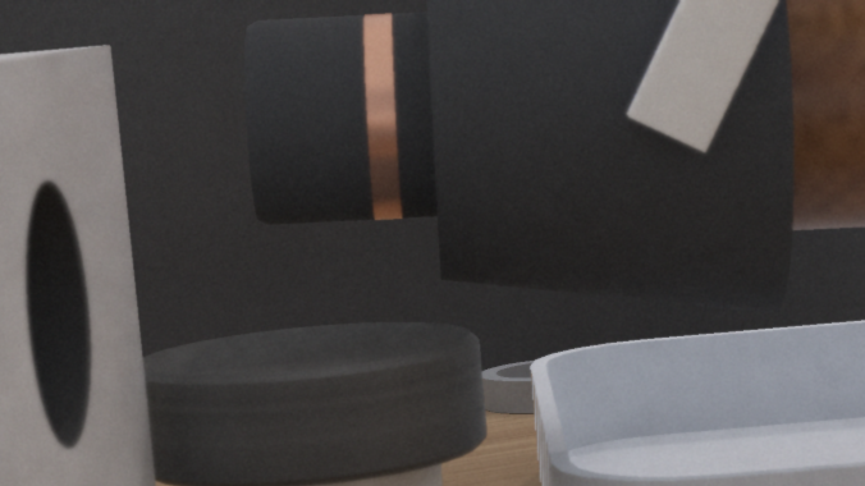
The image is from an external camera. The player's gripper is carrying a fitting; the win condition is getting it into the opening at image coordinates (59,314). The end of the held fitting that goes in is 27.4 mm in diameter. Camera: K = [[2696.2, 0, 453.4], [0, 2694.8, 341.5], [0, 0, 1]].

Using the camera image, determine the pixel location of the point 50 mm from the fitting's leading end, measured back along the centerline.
[625, 105]
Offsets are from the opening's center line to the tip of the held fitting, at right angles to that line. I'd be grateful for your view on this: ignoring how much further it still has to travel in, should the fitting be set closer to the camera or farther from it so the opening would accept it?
closer
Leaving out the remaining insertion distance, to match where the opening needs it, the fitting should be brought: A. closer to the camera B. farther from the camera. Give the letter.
A
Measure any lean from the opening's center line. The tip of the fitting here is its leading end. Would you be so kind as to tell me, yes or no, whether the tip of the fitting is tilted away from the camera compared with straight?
No
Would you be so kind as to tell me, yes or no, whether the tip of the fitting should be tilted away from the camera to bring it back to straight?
Yes
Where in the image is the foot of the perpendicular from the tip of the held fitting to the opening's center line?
[156, 307]
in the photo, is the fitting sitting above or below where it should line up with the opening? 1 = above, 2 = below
1
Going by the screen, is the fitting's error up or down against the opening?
The error is up on the screen.
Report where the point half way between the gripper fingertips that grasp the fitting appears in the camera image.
[658, 118]
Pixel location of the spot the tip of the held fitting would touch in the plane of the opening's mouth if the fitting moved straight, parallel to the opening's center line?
[176, 130]
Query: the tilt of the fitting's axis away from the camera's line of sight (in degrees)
85.9°
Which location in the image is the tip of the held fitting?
[253, 123]
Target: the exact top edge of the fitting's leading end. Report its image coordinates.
[248, 26]
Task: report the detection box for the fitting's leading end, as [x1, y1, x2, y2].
[244, 27, 262, 220]
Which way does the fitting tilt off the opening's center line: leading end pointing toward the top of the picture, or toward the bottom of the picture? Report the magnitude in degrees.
up, 1.8°
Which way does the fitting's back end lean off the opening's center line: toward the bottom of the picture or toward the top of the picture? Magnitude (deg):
down, 1.8°
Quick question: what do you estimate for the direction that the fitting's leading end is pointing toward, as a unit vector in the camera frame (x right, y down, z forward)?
[-1.00, 0.05, 0.00]
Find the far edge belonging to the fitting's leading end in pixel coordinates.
[260, 125]
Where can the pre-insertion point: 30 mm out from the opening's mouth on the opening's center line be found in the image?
[338, 292]
